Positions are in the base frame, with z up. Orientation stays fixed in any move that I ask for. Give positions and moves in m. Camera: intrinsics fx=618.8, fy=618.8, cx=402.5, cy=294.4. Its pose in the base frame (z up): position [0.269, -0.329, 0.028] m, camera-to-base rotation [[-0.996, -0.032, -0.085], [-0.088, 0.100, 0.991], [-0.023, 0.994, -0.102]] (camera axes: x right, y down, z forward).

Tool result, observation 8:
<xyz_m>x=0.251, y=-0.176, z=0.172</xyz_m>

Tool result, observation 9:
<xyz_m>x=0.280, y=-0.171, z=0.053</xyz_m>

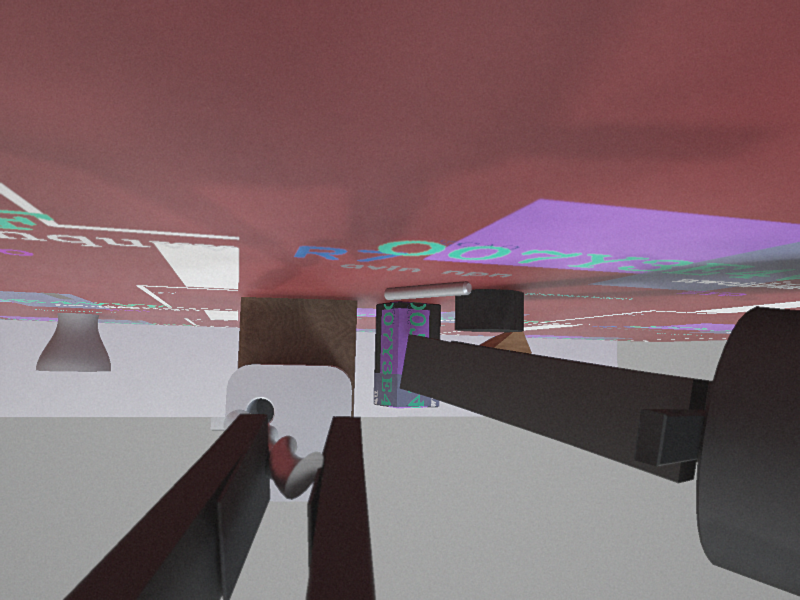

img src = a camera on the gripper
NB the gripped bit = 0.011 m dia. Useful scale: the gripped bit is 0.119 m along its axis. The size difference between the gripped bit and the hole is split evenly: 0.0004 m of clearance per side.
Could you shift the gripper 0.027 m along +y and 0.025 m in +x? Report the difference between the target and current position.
x=0.025, y=0.027, z=0.000
